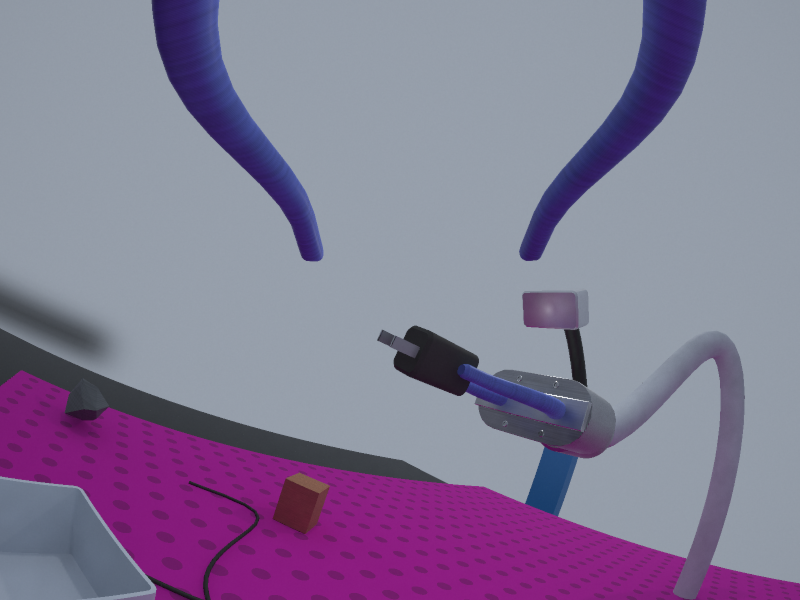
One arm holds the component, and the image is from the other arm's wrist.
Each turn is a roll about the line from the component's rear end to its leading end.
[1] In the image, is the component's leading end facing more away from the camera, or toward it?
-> toward
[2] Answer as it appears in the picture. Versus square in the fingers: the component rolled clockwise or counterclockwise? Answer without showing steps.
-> clockwise
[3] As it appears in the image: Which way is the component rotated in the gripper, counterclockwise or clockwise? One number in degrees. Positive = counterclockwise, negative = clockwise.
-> -9.3
